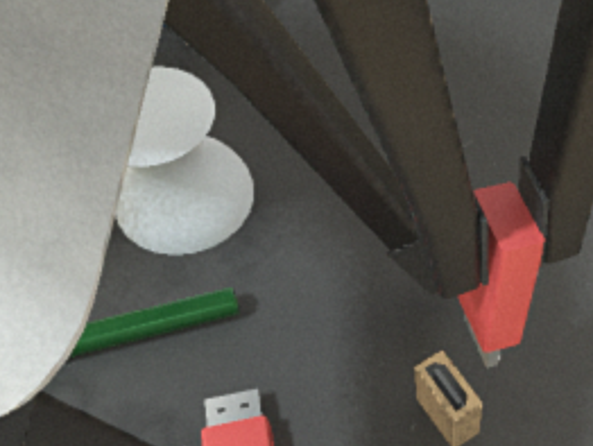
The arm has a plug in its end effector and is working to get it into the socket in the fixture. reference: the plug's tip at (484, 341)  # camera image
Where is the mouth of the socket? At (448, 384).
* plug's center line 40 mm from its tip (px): (505, 230)
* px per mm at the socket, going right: 3.9
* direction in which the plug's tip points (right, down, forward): [-0.11, 0.59, 0.80]
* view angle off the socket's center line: 24 deg
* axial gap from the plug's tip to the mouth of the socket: 22.9 mm
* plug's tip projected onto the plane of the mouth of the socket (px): (480, 381)
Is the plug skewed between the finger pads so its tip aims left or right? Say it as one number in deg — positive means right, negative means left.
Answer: -8
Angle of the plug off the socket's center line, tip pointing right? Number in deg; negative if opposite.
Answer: -4
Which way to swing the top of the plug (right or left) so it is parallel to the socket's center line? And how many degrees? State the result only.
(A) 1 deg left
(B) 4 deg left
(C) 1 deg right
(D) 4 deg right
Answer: B
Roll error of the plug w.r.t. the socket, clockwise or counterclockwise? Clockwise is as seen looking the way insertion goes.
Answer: clockwise
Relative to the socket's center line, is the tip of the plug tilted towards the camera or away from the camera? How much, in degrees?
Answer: towards, 7 deg
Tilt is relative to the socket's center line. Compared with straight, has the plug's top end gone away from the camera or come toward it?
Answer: Away
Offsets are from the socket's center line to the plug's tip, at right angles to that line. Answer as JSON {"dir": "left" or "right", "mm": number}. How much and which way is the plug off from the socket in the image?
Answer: {"dir": "right", "mm": 8.3}
